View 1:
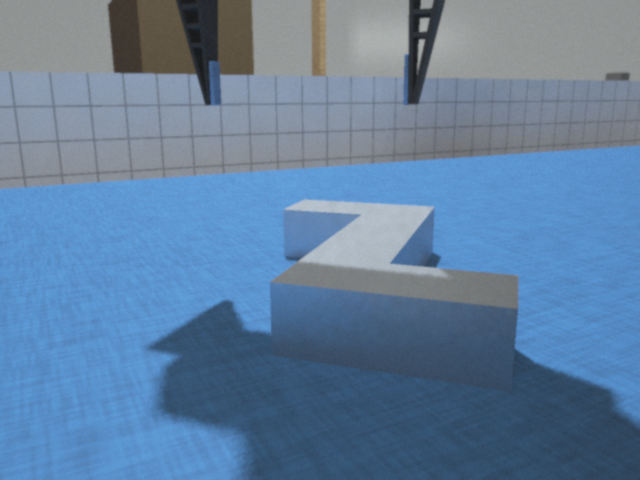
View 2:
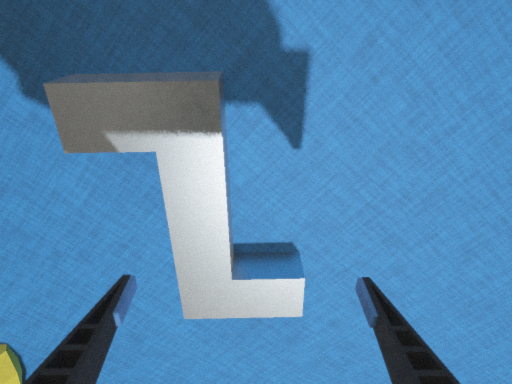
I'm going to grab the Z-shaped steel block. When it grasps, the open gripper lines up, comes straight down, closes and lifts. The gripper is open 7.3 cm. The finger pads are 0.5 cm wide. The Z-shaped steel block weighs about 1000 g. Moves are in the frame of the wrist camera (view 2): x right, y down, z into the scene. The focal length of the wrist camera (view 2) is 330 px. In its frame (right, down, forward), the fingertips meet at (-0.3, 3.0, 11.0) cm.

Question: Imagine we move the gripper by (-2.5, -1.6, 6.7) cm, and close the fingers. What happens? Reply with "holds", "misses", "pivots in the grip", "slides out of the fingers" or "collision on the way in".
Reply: holds

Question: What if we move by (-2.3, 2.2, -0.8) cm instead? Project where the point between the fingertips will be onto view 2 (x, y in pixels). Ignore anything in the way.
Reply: (172, 359)

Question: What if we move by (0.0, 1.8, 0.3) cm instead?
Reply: (247, 332)

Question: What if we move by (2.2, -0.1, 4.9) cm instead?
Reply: (296, 252)

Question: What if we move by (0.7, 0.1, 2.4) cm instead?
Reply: (266, 267)
